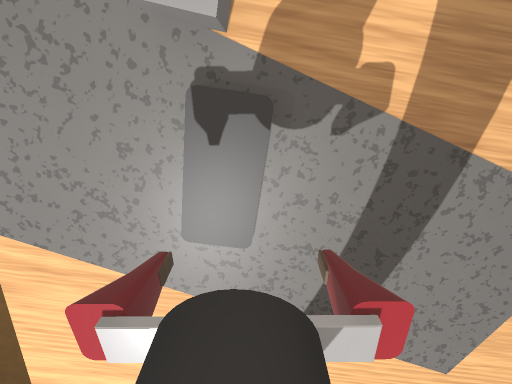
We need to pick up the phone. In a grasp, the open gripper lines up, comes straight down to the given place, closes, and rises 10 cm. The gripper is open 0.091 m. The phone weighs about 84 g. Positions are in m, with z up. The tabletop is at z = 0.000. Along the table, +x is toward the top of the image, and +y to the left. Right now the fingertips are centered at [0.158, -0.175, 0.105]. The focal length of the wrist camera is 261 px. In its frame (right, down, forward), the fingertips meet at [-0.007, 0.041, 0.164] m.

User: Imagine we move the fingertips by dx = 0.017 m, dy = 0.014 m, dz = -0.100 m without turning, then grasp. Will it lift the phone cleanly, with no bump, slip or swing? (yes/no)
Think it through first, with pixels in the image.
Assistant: Open fingertips: [187, 177] and [282, 176]
Their height above the table: 0.005 m
Way in: a finger hits the phone at [185, 174].
Answer: no

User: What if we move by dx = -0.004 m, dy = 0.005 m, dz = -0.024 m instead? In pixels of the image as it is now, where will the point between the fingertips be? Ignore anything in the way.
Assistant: [239, 240]

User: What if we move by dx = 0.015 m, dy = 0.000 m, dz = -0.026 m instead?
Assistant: [246, 215]

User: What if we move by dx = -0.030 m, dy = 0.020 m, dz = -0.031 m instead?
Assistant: [221, 262]

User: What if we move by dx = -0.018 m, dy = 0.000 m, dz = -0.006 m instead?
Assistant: [245, 273]

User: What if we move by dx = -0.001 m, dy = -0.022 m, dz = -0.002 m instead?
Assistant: [280, 256]

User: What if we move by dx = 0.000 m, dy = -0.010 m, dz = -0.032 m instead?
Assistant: [260, 229]

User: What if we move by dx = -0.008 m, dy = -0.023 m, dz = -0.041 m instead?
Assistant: [277, 232]

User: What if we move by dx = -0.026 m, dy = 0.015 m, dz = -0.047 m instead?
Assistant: [230, 246]
